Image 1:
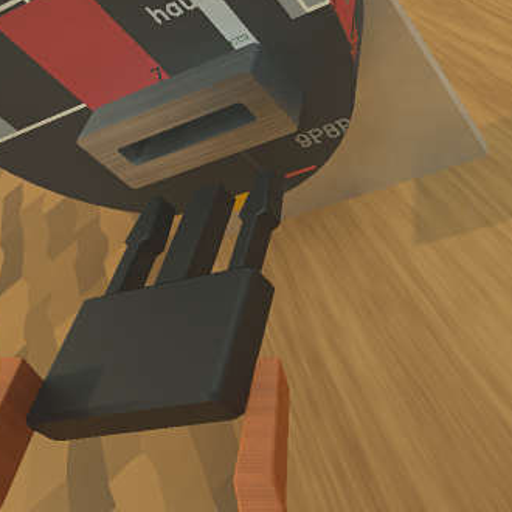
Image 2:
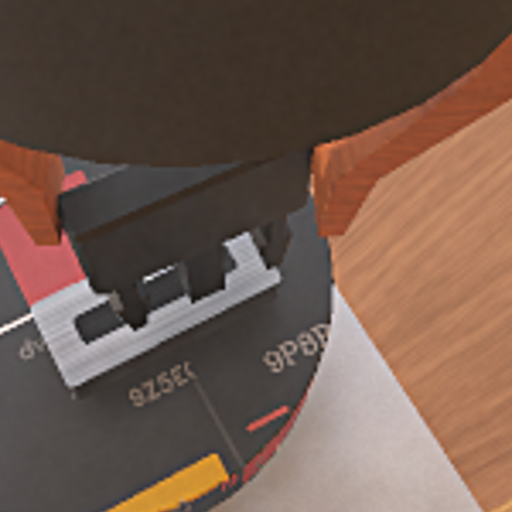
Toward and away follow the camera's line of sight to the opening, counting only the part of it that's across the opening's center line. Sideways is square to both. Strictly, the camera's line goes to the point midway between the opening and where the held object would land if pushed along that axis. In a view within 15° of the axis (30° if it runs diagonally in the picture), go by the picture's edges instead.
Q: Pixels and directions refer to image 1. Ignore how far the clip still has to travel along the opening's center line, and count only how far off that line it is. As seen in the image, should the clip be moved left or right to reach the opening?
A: Left
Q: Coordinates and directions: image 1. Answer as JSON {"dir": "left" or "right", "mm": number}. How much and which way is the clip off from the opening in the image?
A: {"dir": "right", "mm": 10}
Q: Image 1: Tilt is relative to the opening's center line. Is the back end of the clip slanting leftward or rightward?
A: It slants leftward.
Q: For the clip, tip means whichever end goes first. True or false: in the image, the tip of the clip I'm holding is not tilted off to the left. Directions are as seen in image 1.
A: True
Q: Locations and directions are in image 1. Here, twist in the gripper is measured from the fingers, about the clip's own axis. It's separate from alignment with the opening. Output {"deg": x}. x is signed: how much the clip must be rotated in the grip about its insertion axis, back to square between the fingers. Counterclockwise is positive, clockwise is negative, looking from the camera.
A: {"deg": -23}
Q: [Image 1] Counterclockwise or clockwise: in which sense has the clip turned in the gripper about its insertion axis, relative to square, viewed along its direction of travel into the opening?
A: Counterclockwise
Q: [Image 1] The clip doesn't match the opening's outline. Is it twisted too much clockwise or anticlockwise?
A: clockwise
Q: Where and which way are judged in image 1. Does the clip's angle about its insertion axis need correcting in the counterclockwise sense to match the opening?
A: Yes.
